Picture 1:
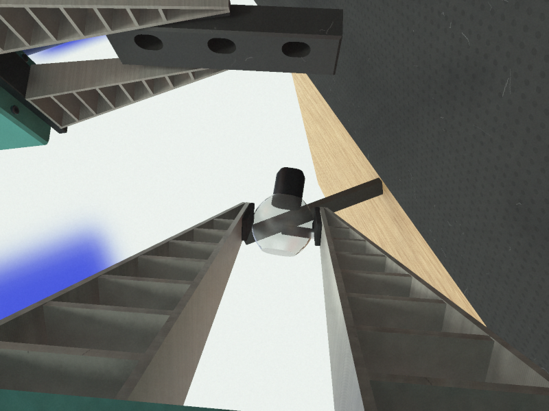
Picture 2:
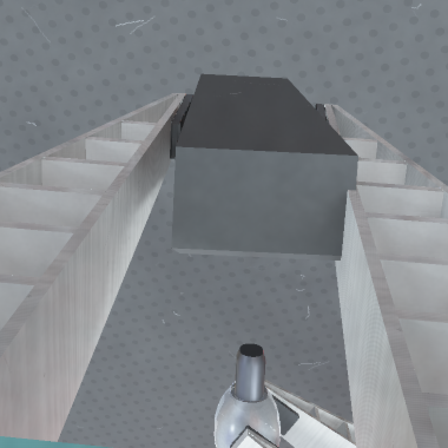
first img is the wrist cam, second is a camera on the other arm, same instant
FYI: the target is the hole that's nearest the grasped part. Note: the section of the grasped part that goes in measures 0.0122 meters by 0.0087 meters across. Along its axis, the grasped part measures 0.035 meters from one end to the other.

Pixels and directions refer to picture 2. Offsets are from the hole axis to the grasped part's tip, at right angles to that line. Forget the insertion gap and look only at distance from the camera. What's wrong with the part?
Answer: Too far from the camera.
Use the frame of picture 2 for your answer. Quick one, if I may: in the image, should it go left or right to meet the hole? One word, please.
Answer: left
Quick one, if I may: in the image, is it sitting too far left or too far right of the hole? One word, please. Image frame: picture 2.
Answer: right
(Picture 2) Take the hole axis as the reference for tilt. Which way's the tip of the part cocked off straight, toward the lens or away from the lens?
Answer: Away
